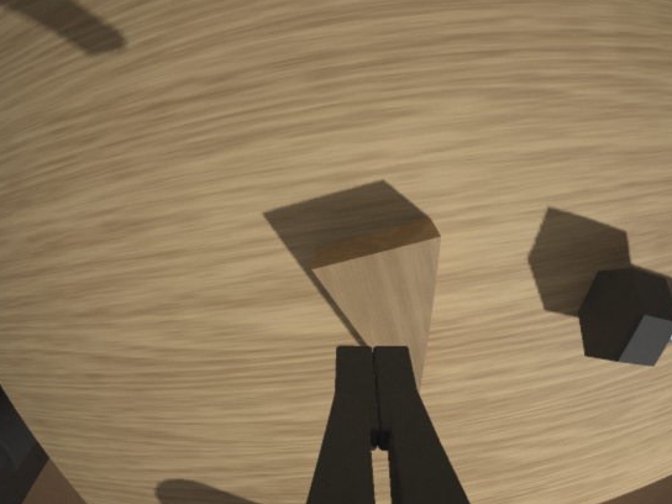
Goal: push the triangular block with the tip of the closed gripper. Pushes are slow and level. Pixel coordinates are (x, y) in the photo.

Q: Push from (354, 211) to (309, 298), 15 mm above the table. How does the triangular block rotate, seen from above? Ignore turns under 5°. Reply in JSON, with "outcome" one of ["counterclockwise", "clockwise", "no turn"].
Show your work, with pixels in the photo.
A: In the photo, it goes mostly down.
The center of mass is at (390, 302).
The push's line passes left of the center of mass.
Pushing down, left of the center of mass, turns it counterclockwise.
Answer: {"outcome": "counterclockwise"}
